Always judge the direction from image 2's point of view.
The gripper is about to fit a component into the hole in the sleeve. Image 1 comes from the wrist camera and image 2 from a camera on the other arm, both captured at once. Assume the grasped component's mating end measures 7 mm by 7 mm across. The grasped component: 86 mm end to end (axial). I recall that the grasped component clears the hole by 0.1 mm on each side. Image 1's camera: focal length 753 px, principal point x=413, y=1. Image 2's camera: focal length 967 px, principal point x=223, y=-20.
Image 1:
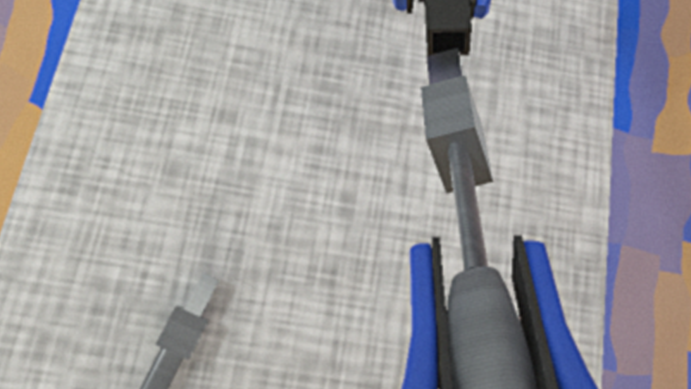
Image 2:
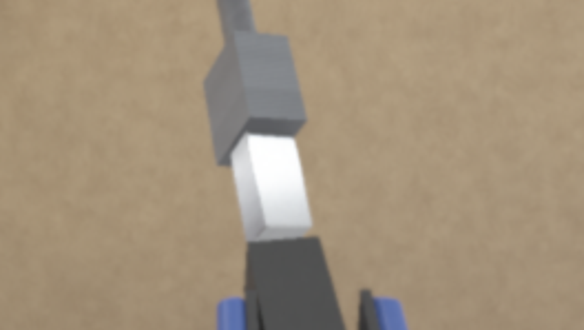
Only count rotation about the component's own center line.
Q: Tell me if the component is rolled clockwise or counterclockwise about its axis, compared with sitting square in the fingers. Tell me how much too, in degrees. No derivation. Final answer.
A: 16.1° clockwise

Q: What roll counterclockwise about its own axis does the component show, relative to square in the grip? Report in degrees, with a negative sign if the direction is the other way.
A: -16.1
